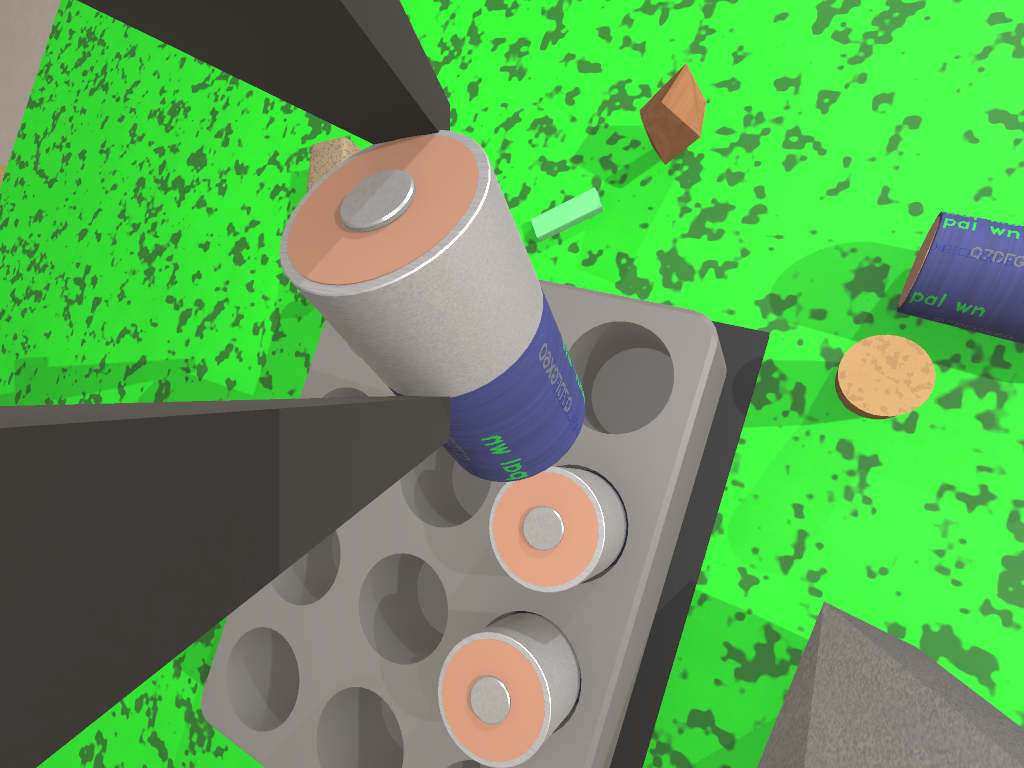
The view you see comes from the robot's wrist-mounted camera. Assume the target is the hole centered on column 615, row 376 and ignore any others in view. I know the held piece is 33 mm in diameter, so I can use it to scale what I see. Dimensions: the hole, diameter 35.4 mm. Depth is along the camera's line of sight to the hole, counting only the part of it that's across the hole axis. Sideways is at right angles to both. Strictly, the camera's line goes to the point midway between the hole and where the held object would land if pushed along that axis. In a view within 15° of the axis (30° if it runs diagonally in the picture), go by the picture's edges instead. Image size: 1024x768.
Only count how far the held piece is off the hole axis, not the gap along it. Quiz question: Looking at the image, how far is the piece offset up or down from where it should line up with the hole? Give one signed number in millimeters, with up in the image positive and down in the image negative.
-20.6 mm
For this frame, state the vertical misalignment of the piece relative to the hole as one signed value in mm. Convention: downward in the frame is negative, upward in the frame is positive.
-20.6 mm
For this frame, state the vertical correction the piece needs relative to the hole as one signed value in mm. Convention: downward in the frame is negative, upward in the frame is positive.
+20.6 mm
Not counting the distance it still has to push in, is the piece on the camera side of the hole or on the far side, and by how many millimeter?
On the far side, 1.2 mm.
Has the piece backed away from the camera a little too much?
Yes
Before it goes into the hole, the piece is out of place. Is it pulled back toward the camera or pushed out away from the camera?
Pushed out
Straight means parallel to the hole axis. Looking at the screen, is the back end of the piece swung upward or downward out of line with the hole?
upward
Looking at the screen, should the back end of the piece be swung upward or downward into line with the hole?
downward
